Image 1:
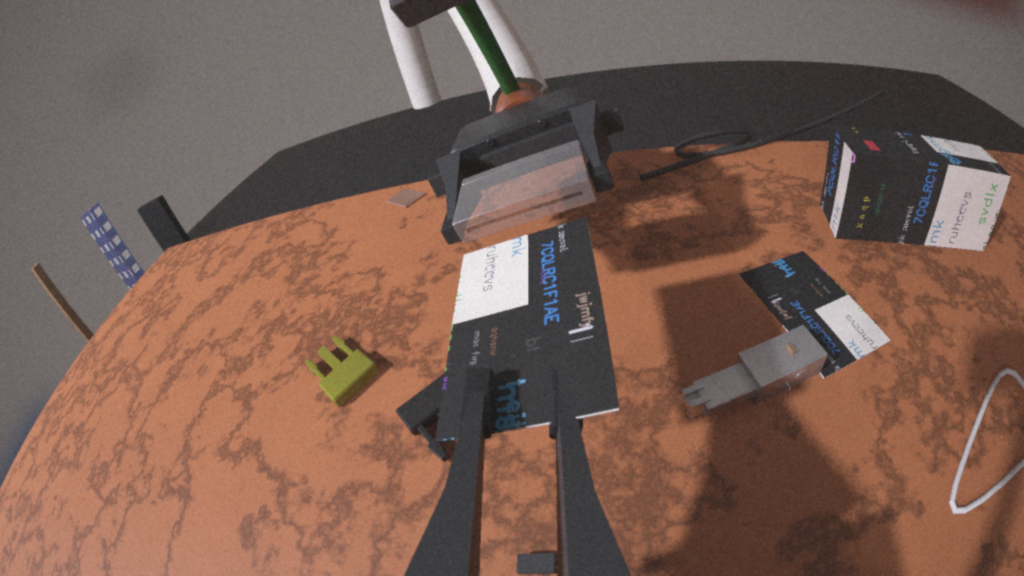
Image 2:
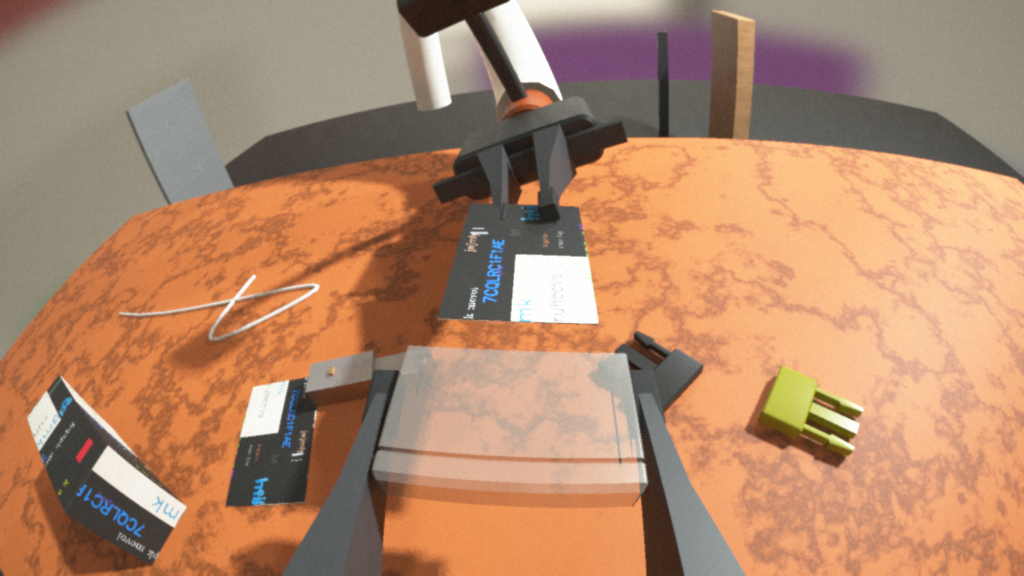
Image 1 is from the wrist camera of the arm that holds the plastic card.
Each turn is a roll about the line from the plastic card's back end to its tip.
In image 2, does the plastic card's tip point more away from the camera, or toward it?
Toward
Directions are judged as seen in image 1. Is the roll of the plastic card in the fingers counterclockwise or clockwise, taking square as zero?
Counterclockwise
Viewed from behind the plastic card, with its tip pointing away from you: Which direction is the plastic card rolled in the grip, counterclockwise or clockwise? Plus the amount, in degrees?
22 deg counterclockwise
